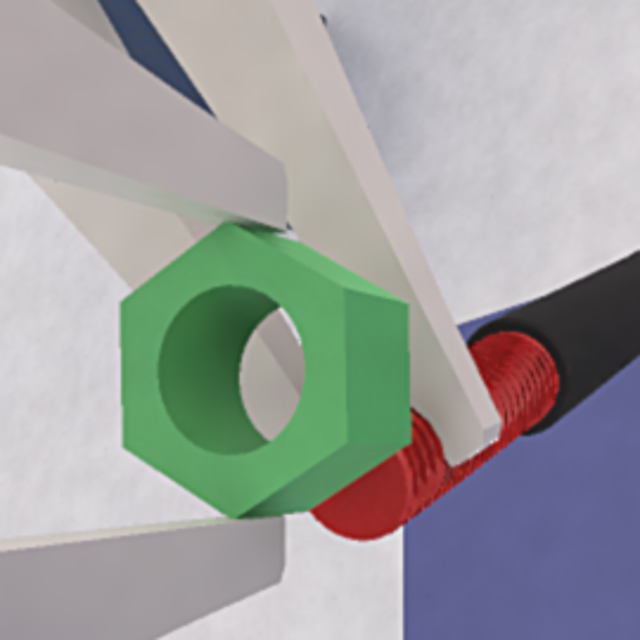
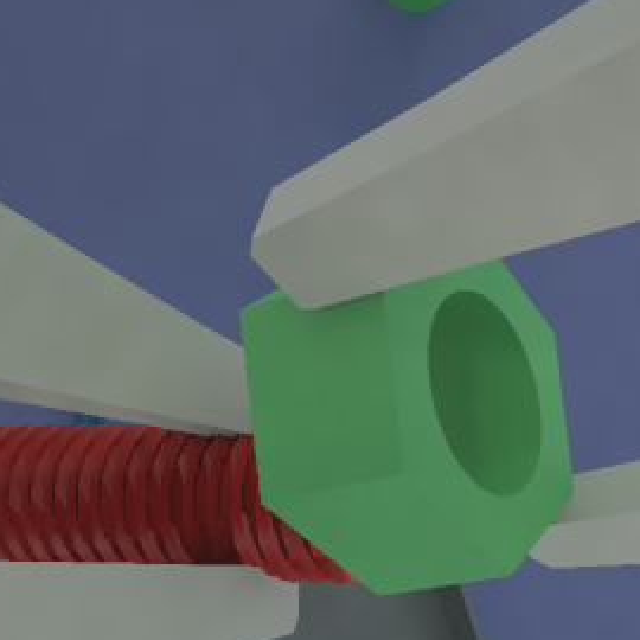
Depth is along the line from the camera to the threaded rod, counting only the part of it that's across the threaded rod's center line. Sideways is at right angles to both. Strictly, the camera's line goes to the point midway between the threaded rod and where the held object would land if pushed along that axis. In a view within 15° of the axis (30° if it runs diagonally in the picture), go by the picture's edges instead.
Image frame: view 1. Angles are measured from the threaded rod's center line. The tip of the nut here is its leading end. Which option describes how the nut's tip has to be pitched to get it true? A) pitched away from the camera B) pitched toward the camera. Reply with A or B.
B
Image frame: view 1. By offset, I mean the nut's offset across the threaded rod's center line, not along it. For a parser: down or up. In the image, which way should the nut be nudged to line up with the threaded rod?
down
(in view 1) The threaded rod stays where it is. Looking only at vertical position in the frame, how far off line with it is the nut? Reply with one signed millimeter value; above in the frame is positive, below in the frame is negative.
+13 mm
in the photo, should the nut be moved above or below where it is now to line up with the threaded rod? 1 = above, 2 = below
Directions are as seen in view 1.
2
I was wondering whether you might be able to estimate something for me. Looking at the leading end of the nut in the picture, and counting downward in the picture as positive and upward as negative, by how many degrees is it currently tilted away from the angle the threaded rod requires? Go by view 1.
+14.5°
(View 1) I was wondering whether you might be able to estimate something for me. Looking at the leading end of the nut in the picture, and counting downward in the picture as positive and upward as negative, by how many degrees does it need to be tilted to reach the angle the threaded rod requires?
-14.5°
